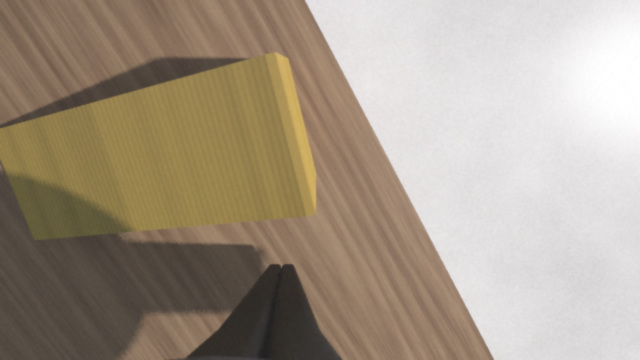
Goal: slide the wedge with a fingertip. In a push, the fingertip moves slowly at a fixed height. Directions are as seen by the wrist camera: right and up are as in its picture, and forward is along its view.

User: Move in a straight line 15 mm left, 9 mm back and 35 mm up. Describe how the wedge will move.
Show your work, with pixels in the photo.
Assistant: The push goes from [282, 276] to [223, 152].
In the photo, it goes mostly up.
The center of mass is at [185, 150].
The push's line passes right of the center of mass.
Pushing up, right of the center of mass, turns it counterclockwise.
Answer: It slides, and turns counterclockwise by about 15° (seen from above).

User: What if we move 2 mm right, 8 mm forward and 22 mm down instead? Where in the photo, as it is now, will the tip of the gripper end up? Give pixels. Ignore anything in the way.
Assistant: [291, 343]
